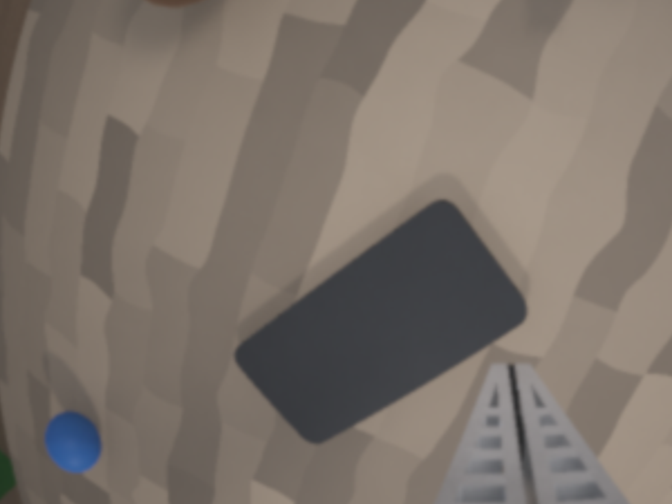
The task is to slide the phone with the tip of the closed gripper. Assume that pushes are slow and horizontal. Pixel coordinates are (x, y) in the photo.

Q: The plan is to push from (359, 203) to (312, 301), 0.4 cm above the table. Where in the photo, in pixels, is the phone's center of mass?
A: (369, 337)

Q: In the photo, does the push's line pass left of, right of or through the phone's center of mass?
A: Left of it

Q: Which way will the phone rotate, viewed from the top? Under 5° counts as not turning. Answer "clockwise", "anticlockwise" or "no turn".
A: anticlockwise
